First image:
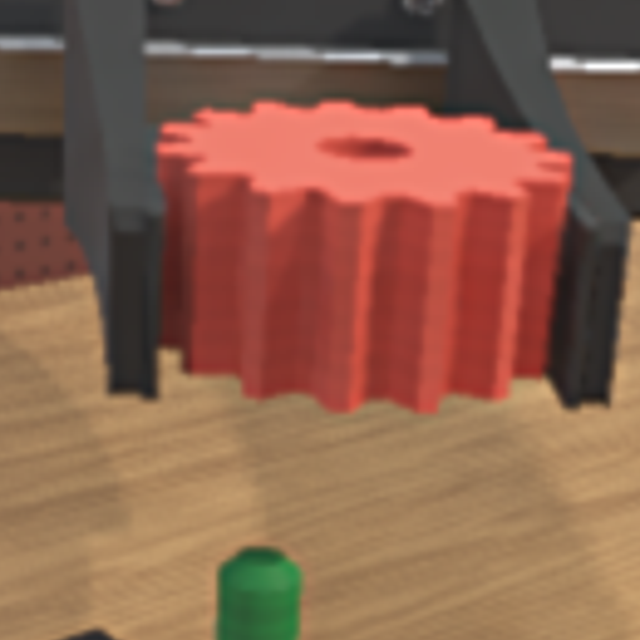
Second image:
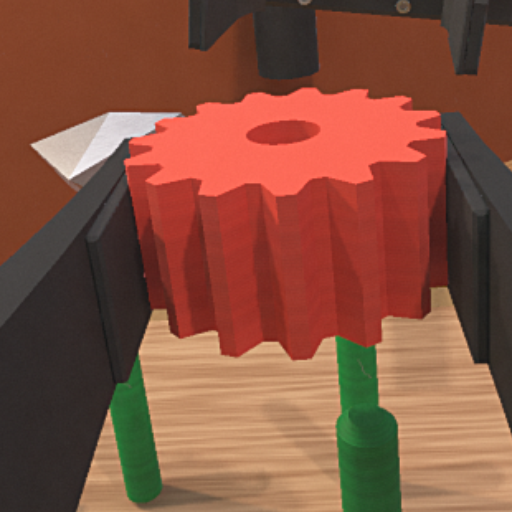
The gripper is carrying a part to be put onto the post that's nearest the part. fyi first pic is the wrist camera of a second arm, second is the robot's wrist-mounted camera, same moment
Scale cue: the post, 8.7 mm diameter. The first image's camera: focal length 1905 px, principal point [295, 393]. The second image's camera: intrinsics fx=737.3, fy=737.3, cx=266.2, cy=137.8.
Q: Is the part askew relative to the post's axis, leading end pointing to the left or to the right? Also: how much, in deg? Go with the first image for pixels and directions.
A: 0.1° left

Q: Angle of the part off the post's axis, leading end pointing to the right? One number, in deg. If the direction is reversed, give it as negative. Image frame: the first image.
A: -0.1
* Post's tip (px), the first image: [260, 556]
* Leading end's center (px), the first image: [351, 340]
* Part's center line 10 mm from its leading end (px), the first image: [358, 241]
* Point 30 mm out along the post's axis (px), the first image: [274, 273]
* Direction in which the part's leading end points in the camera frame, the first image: [-0.05, 0.93, 0.36]
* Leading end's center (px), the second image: [296, 269]
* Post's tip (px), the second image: [365, 414]
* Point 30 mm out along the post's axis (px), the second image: [353, 221]
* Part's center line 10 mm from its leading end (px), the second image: [289, 199]
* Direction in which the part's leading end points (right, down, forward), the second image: [0.10, 0.94, 0.32]
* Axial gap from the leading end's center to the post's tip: 23.4 mm
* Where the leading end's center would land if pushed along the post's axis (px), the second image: [310, 415]
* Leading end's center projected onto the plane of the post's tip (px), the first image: [337, 558]
